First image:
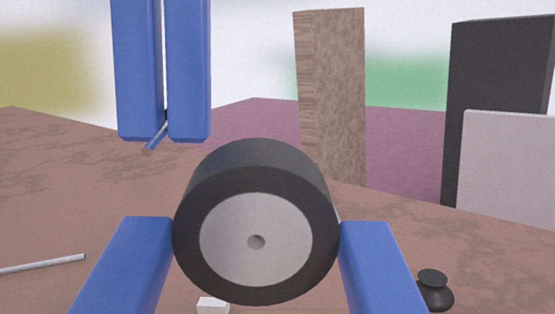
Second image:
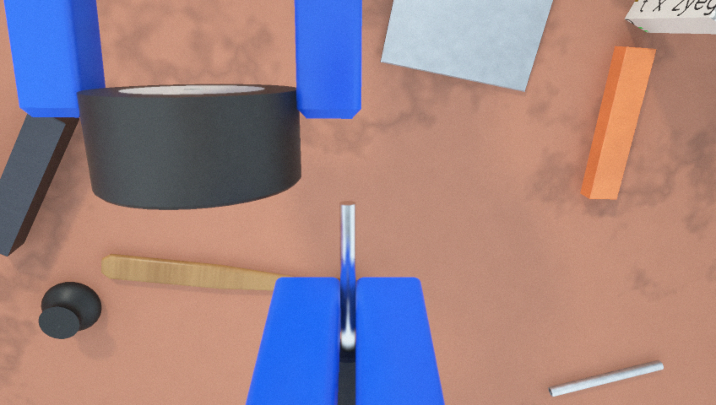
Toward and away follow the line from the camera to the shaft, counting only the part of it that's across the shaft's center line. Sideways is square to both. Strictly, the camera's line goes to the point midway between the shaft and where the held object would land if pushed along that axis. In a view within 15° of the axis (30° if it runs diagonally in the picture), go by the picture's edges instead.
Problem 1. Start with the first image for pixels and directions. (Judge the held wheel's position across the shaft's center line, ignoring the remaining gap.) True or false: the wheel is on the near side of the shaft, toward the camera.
False
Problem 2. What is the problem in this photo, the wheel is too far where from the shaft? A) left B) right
B
